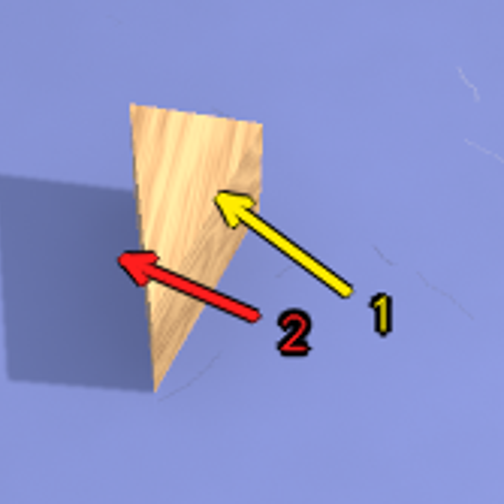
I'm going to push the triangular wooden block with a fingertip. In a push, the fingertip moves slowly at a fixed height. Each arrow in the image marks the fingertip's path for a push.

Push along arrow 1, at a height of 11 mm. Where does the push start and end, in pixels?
From [346, 291] to [221, 198]

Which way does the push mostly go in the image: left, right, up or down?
left

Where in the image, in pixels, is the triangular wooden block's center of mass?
[182, 221]

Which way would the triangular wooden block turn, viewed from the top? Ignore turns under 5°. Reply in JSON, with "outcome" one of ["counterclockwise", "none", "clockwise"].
{"outcome": "counterclockwise"}
